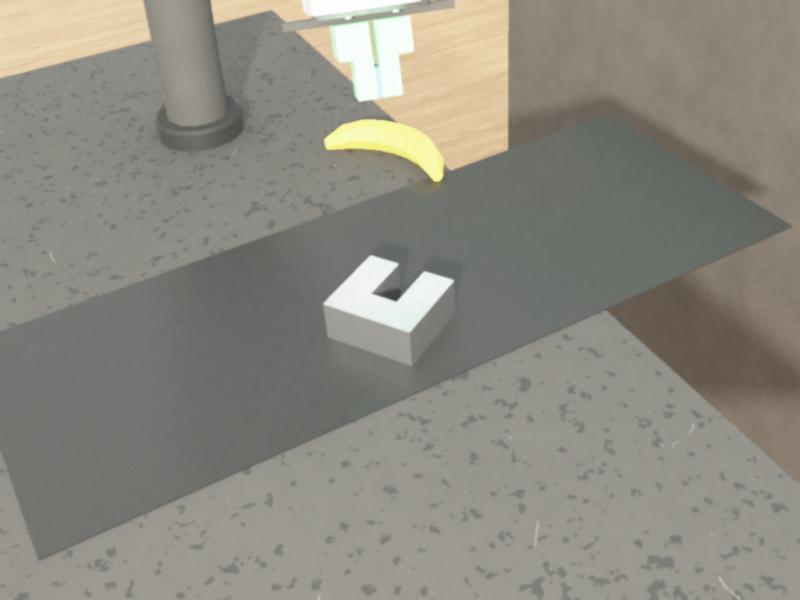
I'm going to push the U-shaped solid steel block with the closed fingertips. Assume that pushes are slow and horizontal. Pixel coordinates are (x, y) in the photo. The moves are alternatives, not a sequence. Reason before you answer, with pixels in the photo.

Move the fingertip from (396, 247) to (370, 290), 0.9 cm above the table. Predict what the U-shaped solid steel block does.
Center of mass: (388, 311)
Looking along the push, its line passes 2.6 cm right of the center of mass.
Pushing on the right turns it counterclockwise.
Answer: It slides, and turns counterclockwise by about 20° (seen from above).

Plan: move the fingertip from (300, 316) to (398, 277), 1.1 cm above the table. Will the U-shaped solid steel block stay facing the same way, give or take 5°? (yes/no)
Center of mass: (388, 311)
Looking along the push, its line passes 3.8 cm left of the center of mass.
Pushing on the left turns it clockwise.
Answer: no

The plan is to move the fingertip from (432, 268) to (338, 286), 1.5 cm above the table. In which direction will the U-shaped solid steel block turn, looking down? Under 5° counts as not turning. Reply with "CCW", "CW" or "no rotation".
Center of mass: (388, 311)
Looking along the push, its line passes 4.4 cm right of the center of mass.
Pushing on the right turns it counterclockwise.
Answer: CCW
